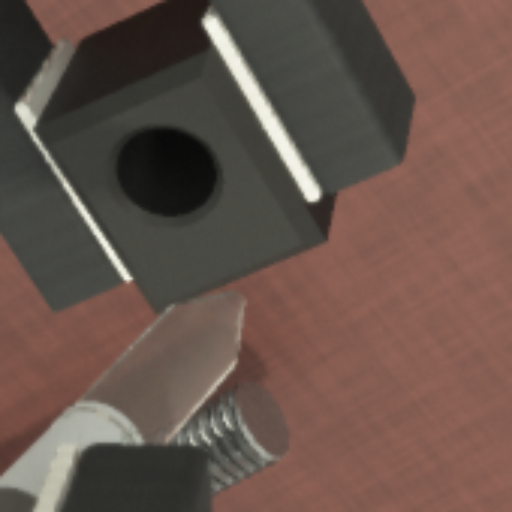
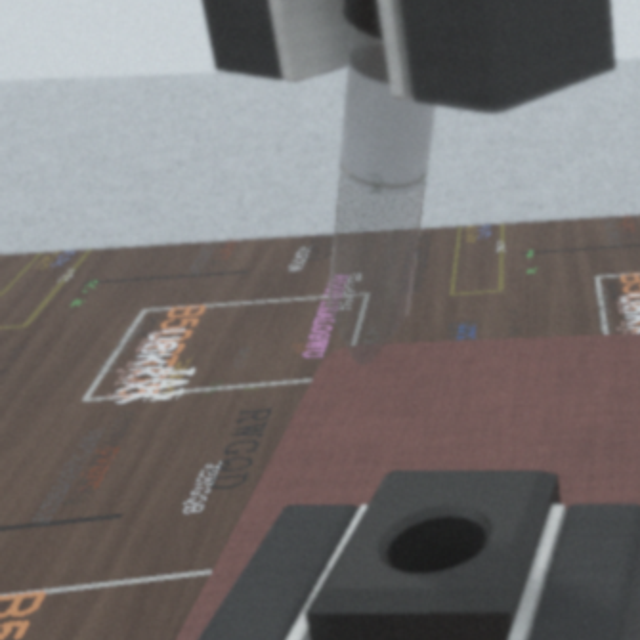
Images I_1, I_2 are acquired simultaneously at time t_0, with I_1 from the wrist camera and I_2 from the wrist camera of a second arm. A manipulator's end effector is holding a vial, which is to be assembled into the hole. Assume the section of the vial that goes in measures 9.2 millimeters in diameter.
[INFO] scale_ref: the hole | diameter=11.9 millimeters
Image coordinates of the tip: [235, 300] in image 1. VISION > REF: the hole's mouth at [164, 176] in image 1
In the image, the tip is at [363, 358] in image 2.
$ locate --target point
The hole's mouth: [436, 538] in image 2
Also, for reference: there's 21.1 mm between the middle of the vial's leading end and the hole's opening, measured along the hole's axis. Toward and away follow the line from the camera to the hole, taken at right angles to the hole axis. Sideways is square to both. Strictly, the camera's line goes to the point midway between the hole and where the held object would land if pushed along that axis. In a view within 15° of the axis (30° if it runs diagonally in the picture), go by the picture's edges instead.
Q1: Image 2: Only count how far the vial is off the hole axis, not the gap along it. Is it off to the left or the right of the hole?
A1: left

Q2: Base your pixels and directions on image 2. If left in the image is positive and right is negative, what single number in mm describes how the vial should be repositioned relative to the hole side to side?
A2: -5 mm

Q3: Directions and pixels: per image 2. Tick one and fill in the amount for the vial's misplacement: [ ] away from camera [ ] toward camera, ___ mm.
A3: Away from camera, 11 mm

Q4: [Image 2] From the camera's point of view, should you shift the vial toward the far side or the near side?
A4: The near side

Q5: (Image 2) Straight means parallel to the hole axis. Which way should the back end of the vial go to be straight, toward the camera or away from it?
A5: Away from the camera, by 15°.

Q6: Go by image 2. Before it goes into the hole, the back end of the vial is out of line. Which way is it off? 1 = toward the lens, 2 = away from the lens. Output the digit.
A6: 1

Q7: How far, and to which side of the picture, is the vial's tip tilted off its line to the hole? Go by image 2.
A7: 11° to the left

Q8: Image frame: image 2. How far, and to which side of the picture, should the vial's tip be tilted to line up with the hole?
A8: 11° to the right

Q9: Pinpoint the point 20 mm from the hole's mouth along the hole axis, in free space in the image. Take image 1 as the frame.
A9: [130, 267]

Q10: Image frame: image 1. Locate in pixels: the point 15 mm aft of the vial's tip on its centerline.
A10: [166, 374]

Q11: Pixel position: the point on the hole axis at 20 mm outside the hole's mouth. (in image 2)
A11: [414, 398]

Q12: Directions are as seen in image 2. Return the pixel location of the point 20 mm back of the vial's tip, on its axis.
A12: [377, 226]

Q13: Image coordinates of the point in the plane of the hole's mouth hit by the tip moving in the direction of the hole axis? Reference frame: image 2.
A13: [387, 500]

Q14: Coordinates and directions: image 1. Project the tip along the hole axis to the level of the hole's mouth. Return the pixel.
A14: [262, 202]
